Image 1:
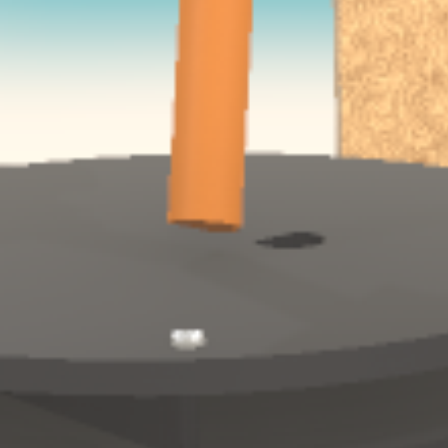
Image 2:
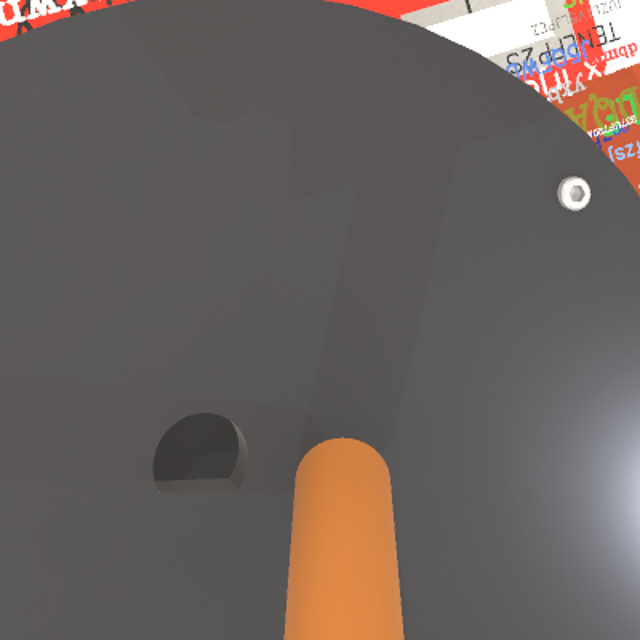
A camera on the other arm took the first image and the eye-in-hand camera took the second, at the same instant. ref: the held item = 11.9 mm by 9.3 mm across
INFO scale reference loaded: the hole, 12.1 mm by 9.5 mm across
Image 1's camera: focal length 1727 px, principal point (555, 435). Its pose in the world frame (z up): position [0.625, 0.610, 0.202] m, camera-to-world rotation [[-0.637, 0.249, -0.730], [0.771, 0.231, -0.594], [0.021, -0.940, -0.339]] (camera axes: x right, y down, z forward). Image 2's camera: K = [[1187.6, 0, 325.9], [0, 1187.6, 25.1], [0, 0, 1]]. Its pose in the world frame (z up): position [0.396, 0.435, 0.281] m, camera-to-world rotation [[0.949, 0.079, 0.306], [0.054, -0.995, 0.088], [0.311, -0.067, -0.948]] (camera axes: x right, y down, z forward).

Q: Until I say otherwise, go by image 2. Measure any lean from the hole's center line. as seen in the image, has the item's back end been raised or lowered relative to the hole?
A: it's been lowered.

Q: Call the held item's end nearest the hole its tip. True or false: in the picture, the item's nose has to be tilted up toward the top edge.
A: False

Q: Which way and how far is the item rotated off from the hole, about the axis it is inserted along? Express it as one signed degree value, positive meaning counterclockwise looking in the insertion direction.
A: +6°

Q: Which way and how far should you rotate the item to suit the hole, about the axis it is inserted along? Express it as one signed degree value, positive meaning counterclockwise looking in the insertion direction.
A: -6°

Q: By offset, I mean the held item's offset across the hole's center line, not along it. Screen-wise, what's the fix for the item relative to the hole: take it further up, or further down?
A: Take it further up on the screen.

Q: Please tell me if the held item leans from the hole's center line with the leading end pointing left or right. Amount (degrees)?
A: 18° right

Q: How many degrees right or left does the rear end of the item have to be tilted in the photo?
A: 18° right.
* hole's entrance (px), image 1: (290, 239)
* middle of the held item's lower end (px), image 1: (204, 226)
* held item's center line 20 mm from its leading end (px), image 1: (210, 104)
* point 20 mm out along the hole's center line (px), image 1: (286, 122)
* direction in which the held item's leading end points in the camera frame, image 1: [-0.05, 1.00, -0.03]
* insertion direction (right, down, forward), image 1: [-0.02, 0.94, 0.34]
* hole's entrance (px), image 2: (201, 462)
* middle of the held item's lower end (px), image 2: (342, 483)
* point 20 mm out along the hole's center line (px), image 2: (240, 514)
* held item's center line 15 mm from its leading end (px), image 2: (343, 551)
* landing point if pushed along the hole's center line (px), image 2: (330, 471)
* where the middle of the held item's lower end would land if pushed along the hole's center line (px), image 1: (205, 255)

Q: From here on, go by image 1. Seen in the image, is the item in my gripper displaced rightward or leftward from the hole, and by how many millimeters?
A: Leftward, 14.0 mm

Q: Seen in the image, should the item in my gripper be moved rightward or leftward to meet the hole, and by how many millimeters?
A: Rightward, 14.0 mm
